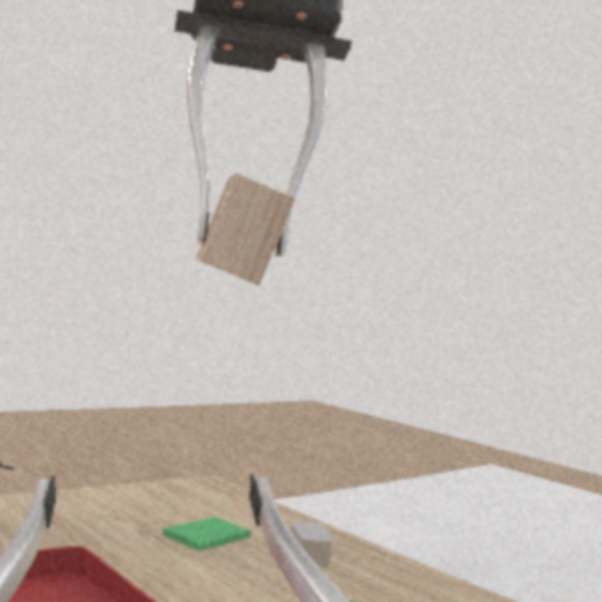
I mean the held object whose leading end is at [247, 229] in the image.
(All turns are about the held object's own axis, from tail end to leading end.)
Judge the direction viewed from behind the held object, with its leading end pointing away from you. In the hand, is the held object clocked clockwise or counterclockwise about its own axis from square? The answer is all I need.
Counterclockwise
